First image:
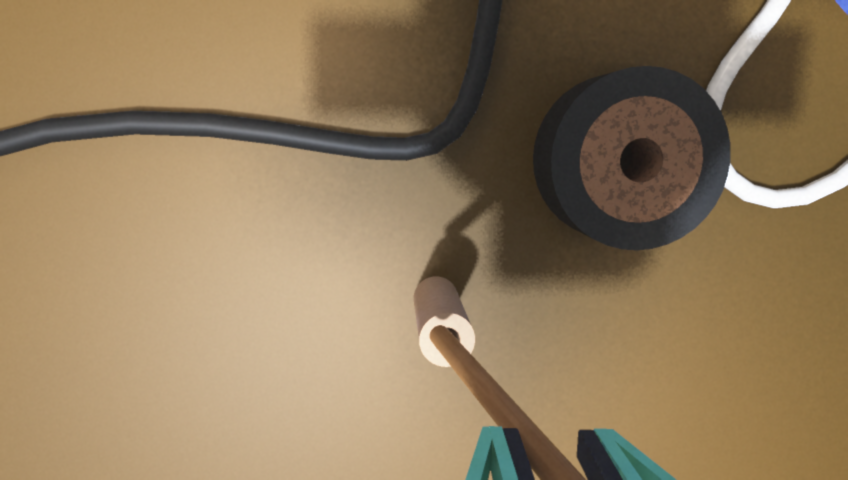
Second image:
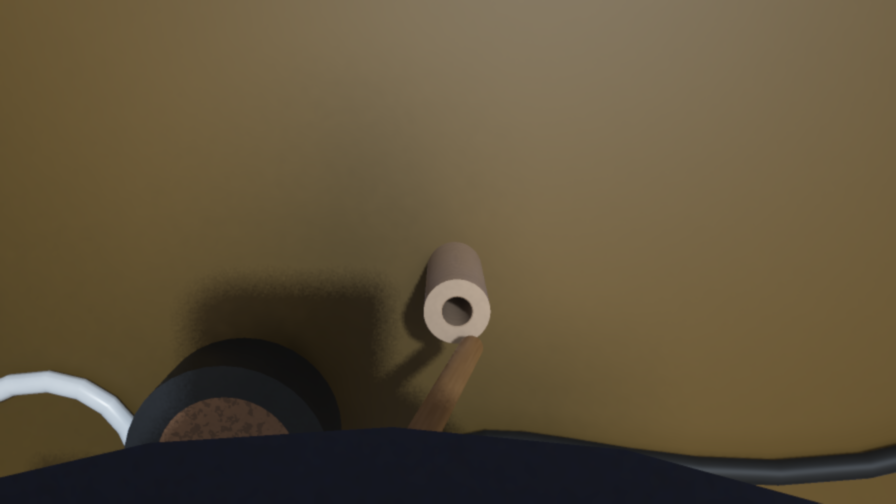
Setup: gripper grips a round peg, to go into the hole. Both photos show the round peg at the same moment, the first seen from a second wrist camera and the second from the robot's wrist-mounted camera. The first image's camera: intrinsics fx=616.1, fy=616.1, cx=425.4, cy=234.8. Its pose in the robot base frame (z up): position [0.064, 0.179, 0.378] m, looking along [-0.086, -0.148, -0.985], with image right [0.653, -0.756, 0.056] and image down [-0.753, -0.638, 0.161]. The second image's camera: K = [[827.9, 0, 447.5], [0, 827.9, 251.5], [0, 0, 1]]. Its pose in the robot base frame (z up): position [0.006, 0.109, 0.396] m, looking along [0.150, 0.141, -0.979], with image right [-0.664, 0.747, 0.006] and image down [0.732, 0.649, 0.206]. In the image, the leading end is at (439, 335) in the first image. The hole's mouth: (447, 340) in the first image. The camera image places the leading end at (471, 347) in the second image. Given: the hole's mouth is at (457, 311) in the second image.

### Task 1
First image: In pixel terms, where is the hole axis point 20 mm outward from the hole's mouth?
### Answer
(456, 373)
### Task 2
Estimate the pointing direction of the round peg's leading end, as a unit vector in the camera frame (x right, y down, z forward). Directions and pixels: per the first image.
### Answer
[-0.25, -0.17, 0.95]
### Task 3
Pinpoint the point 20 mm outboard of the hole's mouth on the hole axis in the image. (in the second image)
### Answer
(459, 344)
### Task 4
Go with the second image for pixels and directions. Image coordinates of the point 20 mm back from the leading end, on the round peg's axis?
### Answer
(450, 384)
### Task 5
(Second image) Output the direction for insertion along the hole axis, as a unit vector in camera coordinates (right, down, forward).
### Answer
[-0.01, -0.21, 0.98]
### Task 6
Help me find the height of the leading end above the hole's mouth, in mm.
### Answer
8.6 mm
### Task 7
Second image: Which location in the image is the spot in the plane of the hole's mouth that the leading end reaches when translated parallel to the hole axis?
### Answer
(469, 332)
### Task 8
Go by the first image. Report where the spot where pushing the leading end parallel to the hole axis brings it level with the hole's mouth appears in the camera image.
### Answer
(436, 322)
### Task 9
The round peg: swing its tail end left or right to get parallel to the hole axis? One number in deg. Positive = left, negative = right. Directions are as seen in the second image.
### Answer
-11
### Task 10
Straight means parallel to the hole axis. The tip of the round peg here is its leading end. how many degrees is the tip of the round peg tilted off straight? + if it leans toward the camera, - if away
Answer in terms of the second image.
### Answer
-2°
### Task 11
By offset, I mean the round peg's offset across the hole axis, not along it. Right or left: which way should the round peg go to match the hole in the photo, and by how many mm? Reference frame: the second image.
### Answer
Left, 2.1 mm
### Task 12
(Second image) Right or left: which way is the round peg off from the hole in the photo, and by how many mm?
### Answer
Right, 2.1 mm
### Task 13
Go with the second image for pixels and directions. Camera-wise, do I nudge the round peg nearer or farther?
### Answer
nearer
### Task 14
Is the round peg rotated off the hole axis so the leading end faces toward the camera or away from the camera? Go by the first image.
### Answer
toward
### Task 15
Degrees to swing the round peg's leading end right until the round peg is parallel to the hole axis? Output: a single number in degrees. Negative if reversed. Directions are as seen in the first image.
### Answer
11
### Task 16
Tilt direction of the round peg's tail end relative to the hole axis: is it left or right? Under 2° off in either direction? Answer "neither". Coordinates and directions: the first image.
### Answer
right
